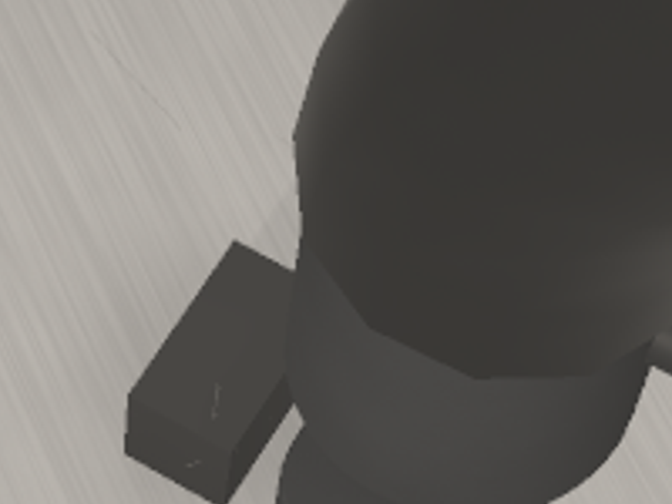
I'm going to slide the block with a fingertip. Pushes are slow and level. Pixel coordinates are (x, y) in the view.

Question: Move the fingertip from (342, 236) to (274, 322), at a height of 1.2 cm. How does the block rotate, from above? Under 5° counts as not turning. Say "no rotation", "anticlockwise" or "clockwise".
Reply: no rotation

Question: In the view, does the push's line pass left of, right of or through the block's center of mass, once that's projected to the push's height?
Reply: Through it

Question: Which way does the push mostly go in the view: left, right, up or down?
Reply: down
